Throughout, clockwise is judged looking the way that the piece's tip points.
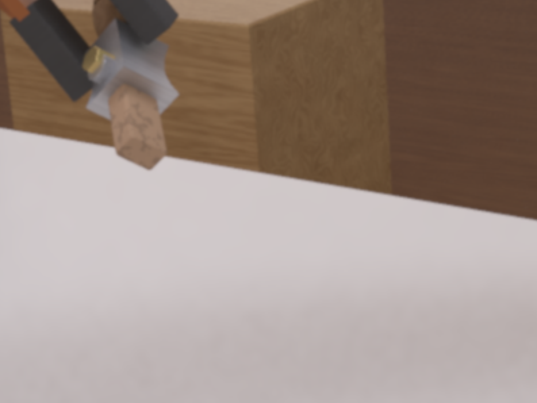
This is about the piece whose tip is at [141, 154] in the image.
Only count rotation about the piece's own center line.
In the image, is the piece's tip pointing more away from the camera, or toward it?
Toward

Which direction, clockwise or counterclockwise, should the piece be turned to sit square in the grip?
Counterclockwise

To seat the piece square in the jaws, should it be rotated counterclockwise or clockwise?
Counterclockwise
